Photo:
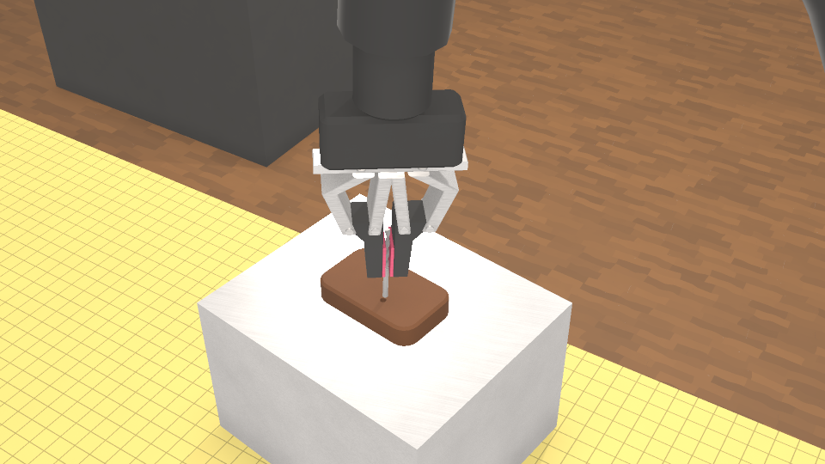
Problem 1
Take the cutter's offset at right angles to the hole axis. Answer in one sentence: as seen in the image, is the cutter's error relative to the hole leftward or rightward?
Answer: Its error is rightward.

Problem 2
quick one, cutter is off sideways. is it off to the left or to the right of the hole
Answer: to the right

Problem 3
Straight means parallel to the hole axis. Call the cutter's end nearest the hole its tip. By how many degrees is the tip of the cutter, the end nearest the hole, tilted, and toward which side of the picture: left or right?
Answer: 3° to the left

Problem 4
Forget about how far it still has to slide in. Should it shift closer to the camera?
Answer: Yes
